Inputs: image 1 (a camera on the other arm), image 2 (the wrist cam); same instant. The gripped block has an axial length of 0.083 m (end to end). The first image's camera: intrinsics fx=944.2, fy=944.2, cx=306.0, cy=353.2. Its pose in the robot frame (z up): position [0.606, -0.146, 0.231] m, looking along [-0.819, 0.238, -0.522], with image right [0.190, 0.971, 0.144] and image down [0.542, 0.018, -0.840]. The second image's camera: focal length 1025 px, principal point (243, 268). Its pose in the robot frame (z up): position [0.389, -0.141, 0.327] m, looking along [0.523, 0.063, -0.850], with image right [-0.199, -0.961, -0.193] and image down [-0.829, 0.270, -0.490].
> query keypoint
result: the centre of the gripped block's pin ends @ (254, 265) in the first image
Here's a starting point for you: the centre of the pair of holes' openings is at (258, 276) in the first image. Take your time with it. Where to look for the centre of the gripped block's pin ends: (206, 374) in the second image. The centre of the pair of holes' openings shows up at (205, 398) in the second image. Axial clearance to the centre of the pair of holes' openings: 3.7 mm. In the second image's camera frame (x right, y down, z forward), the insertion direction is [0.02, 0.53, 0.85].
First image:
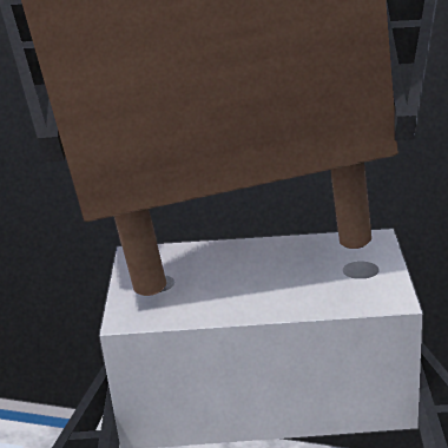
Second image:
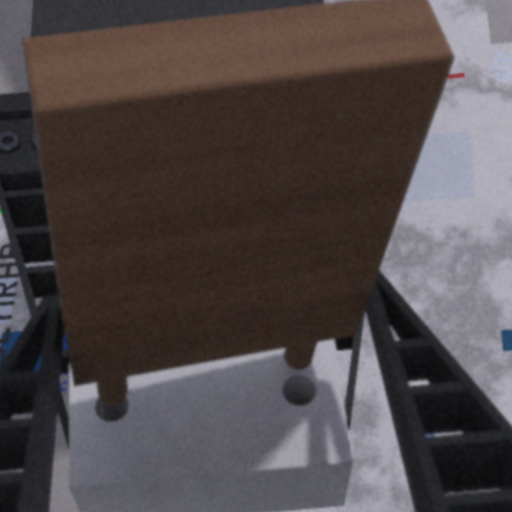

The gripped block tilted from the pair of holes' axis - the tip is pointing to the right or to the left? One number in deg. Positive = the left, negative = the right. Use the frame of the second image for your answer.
5
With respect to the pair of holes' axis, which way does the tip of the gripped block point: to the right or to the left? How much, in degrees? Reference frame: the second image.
5° left
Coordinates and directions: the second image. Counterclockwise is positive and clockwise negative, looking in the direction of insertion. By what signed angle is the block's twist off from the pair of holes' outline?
+9°
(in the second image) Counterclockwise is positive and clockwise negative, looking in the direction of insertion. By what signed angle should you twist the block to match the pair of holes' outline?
-9°
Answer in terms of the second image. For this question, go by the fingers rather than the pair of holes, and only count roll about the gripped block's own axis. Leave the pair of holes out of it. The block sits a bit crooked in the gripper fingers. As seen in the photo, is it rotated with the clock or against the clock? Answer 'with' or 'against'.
against
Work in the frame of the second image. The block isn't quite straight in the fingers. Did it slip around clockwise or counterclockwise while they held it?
It slipped around counterclockwise, 9 degrees.
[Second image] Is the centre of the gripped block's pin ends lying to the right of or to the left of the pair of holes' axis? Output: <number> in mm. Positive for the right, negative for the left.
0.6
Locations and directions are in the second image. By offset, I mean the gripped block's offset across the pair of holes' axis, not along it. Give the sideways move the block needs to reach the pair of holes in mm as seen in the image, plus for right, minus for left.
-0.6 mm
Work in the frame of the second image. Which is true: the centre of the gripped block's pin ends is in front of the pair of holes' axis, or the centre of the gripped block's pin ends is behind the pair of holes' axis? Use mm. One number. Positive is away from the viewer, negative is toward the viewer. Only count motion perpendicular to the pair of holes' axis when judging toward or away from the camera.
2.8
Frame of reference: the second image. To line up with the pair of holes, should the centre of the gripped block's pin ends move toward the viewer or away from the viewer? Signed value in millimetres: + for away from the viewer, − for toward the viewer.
-2.8
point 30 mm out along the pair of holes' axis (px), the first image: (246, 100)
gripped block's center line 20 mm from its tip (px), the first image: (233, 149)
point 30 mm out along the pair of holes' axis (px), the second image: (196, 317)
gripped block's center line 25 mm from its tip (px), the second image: (214, 305)
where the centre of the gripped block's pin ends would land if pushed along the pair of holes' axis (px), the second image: (207, 383)
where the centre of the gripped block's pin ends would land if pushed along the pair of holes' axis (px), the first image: (256, 285)
